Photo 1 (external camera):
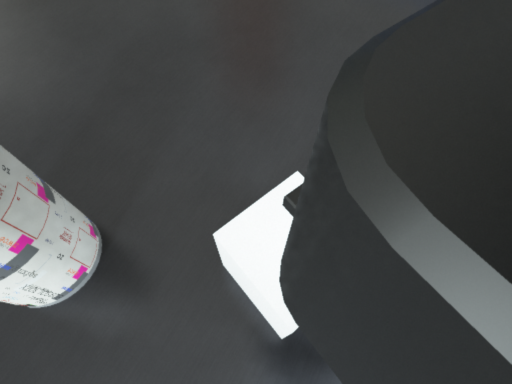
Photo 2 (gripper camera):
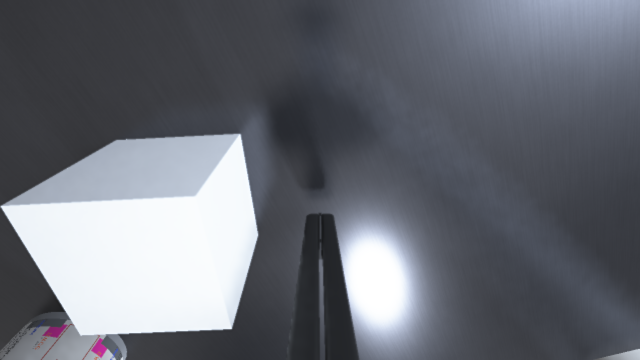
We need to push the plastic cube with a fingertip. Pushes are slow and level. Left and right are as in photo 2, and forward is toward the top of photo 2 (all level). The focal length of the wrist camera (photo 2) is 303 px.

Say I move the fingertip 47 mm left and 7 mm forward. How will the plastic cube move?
It slides along with almost no turn.
